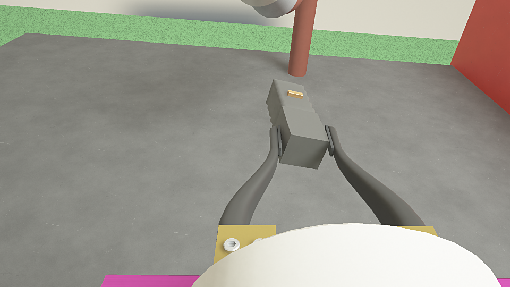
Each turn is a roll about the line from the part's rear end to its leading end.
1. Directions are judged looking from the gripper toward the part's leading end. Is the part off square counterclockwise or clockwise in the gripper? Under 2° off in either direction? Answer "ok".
Clockwise

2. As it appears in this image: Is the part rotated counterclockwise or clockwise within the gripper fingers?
Clockwise
